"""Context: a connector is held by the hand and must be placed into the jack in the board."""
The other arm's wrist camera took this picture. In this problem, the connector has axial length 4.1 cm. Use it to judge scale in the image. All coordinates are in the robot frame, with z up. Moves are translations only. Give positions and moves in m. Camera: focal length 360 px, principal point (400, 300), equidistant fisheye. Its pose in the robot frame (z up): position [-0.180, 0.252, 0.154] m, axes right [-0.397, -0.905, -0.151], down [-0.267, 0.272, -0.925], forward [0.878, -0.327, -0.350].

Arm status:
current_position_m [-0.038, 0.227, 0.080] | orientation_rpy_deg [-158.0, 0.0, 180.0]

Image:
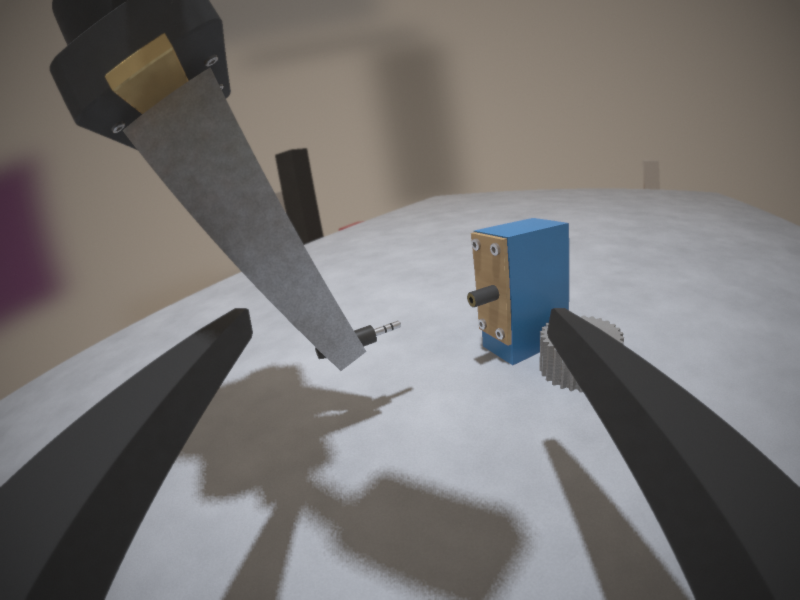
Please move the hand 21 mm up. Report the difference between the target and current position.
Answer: [0.000, 0.000, 0.021]
